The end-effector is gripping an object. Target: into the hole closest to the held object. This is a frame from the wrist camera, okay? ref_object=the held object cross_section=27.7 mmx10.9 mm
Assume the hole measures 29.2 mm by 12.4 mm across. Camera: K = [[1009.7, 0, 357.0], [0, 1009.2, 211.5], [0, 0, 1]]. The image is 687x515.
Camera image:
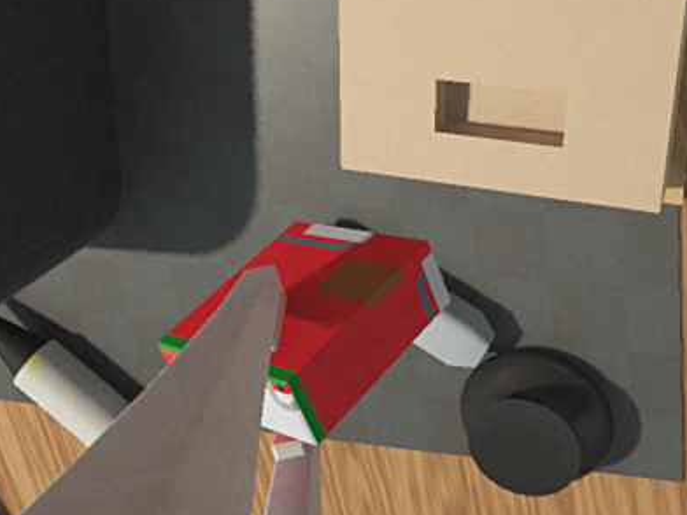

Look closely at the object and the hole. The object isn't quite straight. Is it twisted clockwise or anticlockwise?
anticlockwise
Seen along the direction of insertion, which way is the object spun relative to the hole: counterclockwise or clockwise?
It's spun counterclockwise.
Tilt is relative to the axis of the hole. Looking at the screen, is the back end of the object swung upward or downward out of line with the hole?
downward
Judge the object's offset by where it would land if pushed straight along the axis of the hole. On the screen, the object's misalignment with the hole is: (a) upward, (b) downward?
(a) upward
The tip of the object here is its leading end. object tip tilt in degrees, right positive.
17
